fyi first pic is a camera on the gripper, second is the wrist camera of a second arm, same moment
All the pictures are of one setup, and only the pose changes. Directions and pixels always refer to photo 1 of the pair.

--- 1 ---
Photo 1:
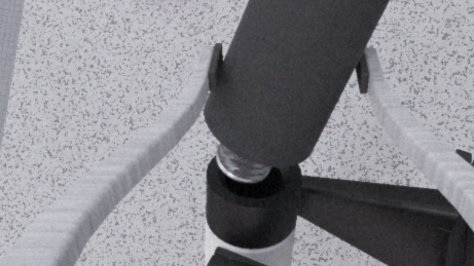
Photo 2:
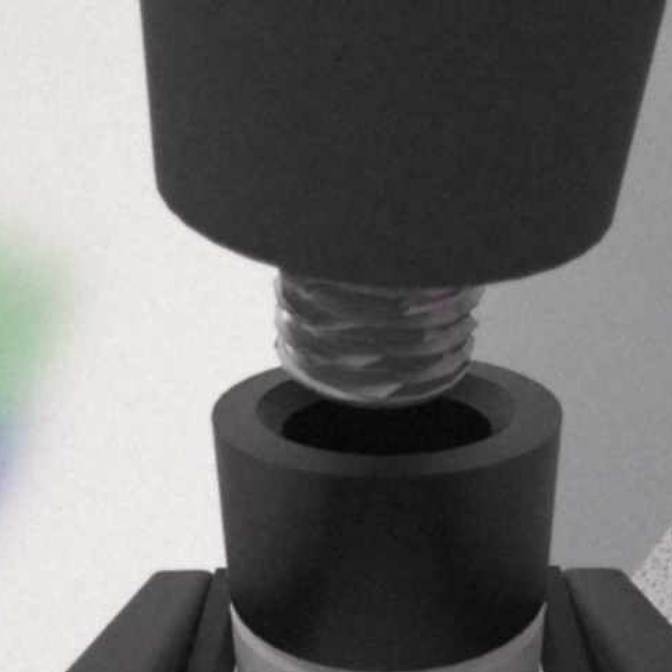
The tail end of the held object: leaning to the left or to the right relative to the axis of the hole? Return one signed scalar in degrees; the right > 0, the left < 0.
+17

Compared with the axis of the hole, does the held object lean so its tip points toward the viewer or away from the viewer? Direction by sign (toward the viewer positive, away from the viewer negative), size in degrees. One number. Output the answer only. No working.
-1
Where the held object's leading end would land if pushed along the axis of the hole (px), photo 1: (241, 171)

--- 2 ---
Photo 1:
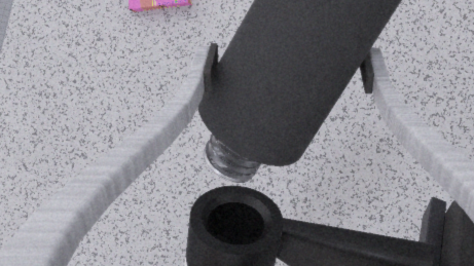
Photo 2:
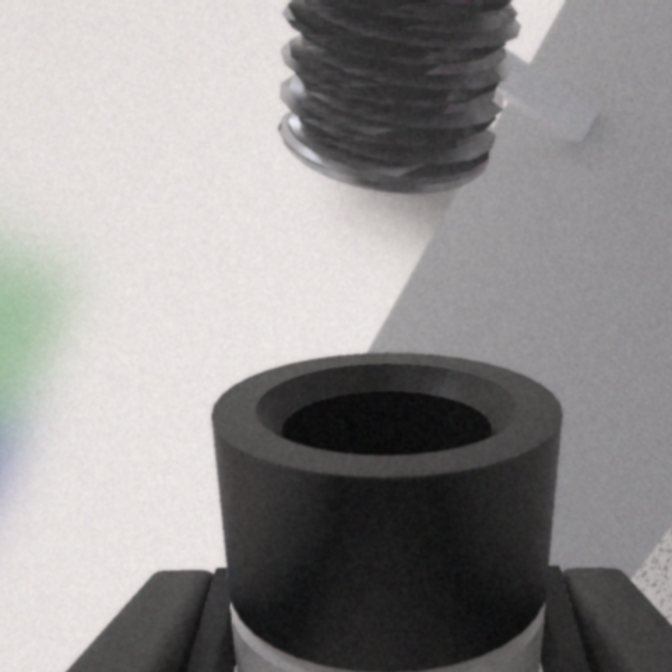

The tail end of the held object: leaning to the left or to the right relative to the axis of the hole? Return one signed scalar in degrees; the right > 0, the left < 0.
+19

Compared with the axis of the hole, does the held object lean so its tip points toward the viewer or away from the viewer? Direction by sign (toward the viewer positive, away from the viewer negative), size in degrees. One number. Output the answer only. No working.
+2
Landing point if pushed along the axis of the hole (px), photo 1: (221, 211)
